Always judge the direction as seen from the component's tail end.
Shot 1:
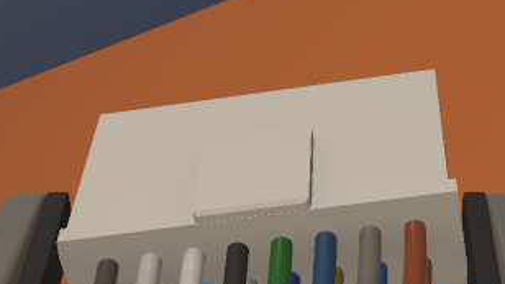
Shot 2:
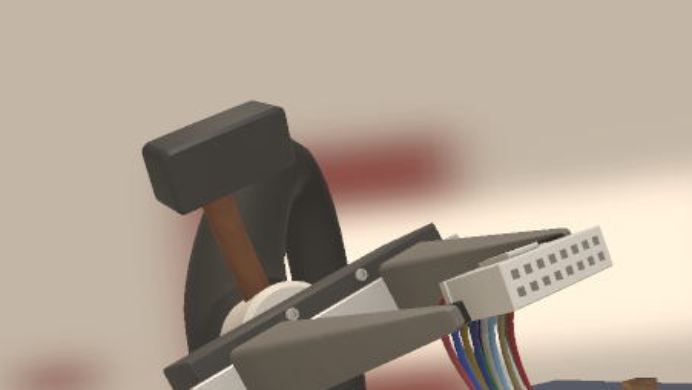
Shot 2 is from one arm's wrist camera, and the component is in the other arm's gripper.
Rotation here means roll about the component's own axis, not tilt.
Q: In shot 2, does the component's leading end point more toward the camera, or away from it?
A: toward

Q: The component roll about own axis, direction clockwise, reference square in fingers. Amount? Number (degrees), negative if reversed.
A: -9
